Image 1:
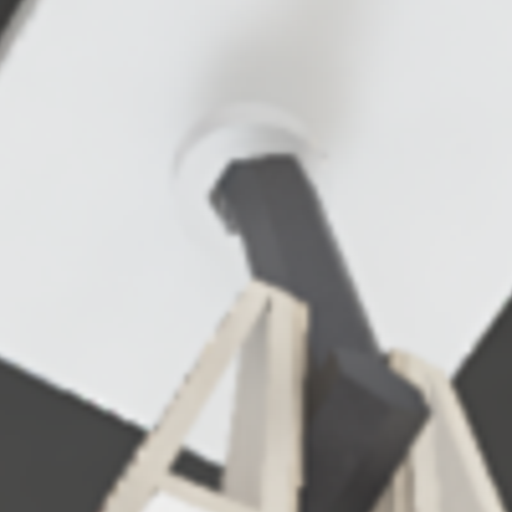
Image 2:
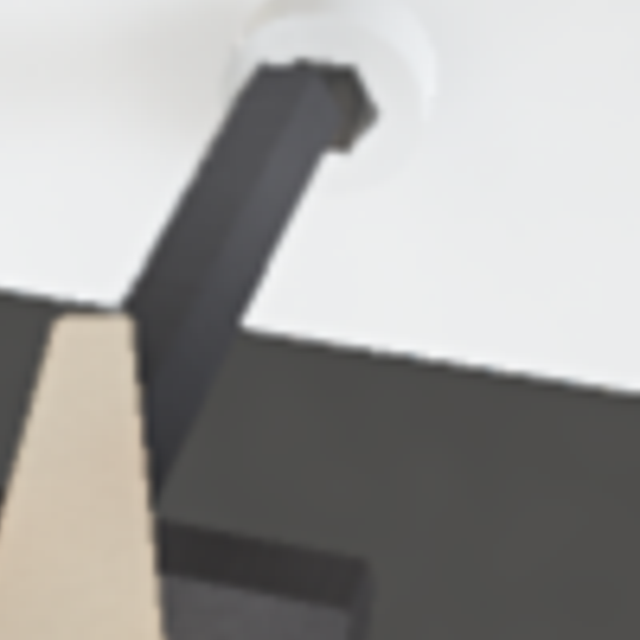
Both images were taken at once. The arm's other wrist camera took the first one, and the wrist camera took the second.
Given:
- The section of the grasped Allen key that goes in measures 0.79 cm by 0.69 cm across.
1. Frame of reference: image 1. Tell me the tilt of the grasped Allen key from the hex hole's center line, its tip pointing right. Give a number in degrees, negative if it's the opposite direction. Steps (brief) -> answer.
Tip at (272, 189)
50 mm back along its center line: (356, 439)
If it were straight, that would be at (326, 482)
The difference has a component of 36.3 px right
At about 15.41 px/mm, that's 36.3 / 15.41 = 2.4 mm
Its back end leans asin(2.4 / 50) = 3° that way, so its tip points left
So: -3
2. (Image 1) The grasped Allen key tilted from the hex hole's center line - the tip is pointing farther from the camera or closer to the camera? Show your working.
Tip at (272, 189)
50 mm back along its center line: (356, 439)
If it were straight, that would be at (326, 482)
The difference has a component of 36.2 px closer to the camera
At about 13.16 px/mm, that's 36.2 / 13.16 = 2.8 mm
Its back end leans asin(2.8 / 50) = 3° that way, so its tip points farther from the camera
So: Farther
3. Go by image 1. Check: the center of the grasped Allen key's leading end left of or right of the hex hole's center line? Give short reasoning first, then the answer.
Tip at (272, 189), hex hole at (252, 197)
Gap along the axis ≈ 1.5 mm
Pushed straight in, it lands at (270, 183)
Its miss has a component of 20.8 px right
Scale that way ≈ 11.11 px/mm
Offset = 20.8 / 11.11 = 1.9 mm
So: Right
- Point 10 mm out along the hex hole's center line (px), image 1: (259, 242)
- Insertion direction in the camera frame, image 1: [-0.12, -0.46, 0.88]
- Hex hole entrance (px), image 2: (321, 107)
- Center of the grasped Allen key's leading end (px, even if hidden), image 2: (288, 105)
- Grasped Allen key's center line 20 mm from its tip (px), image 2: (203, 269)
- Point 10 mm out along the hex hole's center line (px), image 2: (293, 186)
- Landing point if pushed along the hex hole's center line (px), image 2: (293, 94)
